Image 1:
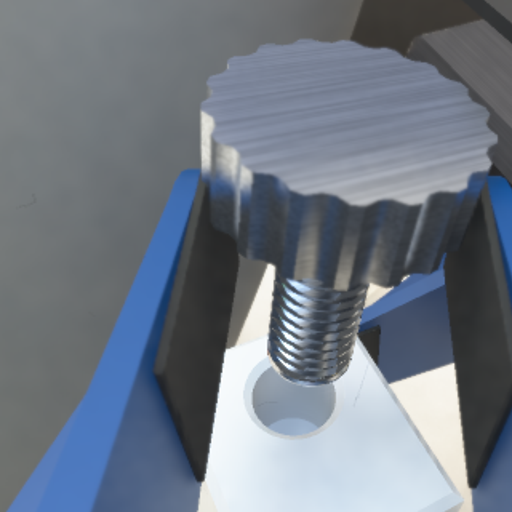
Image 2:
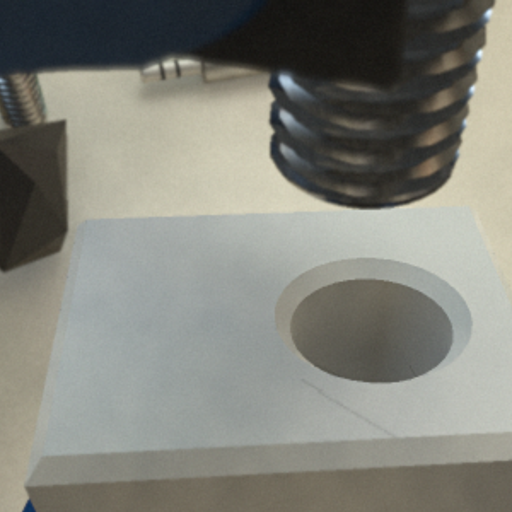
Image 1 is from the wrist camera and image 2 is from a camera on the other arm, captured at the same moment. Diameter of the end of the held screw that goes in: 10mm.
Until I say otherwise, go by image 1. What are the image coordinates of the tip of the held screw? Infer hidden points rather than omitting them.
(308, 352)

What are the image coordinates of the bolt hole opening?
(294, 392)

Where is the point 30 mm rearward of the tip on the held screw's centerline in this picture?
(347, 136)

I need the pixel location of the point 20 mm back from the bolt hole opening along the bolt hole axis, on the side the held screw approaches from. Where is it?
(297, 294)

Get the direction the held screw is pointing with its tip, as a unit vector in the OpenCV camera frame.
[-0.14, 0.73, 0.67]

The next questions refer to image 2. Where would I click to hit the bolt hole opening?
(372, 315)

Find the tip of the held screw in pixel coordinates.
(362, 156)

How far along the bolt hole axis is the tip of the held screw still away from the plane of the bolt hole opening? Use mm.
11 mm

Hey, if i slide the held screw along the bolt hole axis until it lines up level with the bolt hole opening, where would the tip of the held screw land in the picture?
(348, 324)

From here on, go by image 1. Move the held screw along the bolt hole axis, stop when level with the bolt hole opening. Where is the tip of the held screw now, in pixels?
(305, 400)

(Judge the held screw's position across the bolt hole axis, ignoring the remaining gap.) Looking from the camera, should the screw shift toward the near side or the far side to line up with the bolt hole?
Far side

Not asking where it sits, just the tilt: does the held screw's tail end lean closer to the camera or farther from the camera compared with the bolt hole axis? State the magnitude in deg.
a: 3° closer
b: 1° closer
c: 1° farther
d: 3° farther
d

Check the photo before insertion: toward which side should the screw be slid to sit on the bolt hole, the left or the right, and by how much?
The left, 2 mm

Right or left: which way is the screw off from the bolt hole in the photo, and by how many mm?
Right, 2 mm

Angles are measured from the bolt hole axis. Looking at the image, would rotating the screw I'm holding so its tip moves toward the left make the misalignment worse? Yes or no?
Yes

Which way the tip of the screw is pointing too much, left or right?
It points too much to the left.
